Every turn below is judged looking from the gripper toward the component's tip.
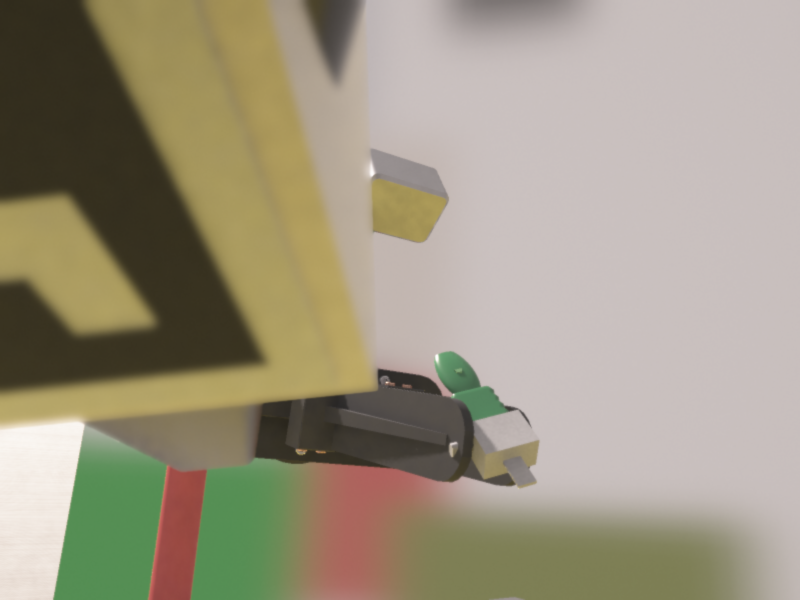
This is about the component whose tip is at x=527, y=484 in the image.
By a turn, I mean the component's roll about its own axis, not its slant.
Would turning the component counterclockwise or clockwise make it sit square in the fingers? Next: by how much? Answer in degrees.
Counterclockwise, 24°
